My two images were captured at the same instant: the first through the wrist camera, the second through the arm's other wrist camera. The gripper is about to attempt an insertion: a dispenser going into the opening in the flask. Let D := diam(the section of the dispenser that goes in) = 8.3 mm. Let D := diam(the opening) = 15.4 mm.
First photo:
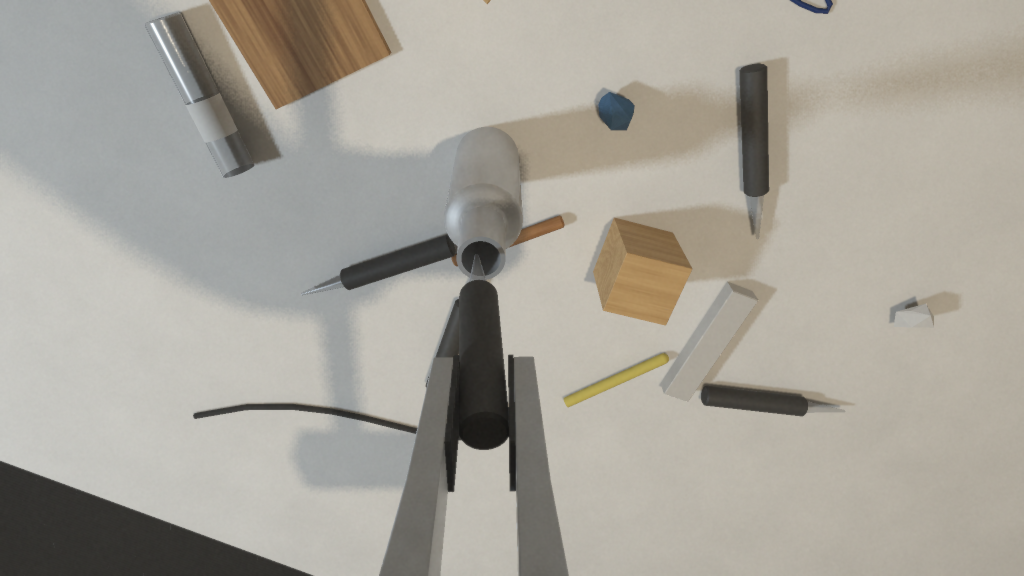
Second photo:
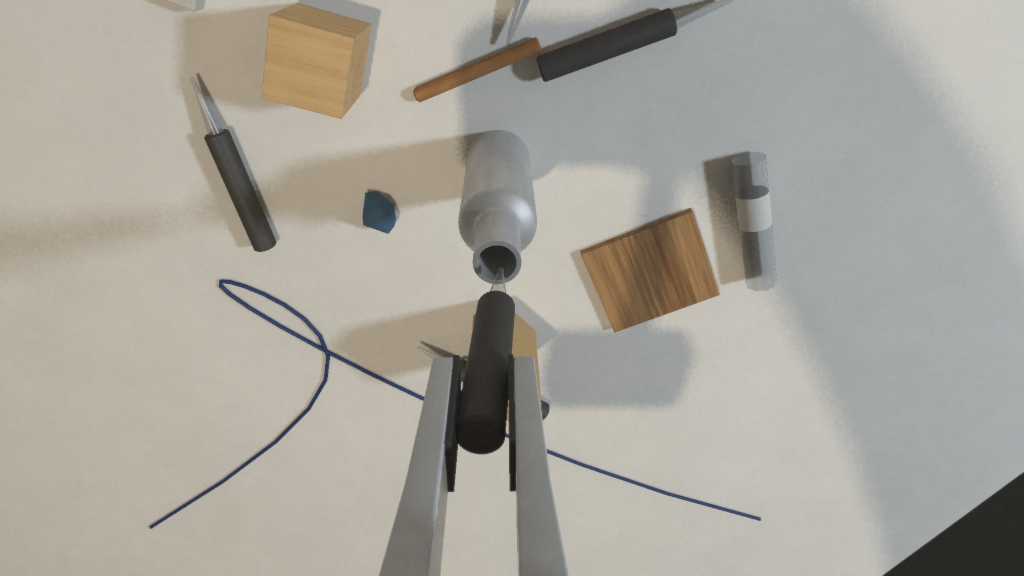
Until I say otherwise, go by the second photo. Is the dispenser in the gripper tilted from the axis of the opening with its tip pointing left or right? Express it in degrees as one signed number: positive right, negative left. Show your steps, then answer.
Tip at [501, 269]
50 mm back along its center line: [492, 337]
If it were straight, that would be at [500, 341]
The difference has a component of 8.5 px left
At about 3.08 px/mm, that's 8.5 / 3.08 = 2.8 mm
Its rear end leans asin(2.8 / 50) = 3° that way, so its tip points right
So: 3
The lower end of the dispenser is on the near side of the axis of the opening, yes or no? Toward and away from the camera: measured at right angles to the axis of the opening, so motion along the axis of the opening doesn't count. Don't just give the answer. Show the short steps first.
The second photo: tip at [501, 269], opening at [497, 262]
The first photo: tip at [476, 255], opening at [481, 258]
Let g be the gap along the axis, d the offset away from the second photo's camera, and s the offset to the right in the second photo
s ≈ 1.6 mm
In the second photo it looks 2.5 mm out along the axis: 0.46 g + 0.89 d - 0.01 s = 2.5
In the first photo it looks -1.0 mm out along the axis: 0.45 g - 0.89 d + 0.05 s = -1.0
Solving: g = 1.6 mm, d = 2.0 mm
So: no
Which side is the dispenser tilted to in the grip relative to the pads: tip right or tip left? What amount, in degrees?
3° right
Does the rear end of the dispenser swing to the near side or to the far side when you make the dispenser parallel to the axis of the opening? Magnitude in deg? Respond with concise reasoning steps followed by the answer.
If it were straight, the dispenser would be seen about 28° from end-on
It's seen about 27° from end-on
Its rear end leans 28 - 27 = 1° to the near side, so its tip points to the far side
So: 1° to the far side
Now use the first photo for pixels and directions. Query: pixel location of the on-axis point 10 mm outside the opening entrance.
[480, 270]
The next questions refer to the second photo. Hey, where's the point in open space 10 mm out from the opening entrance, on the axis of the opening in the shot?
[496, 275]
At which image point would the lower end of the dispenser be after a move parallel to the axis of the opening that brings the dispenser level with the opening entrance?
[501, 267]
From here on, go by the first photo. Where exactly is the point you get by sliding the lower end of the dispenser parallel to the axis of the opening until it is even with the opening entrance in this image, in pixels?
[476, 254]
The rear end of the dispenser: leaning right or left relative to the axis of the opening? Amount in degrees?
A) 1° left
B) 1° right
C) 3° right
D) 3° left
C
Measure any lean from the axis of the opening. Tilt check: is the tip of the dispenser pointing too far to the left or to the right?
left
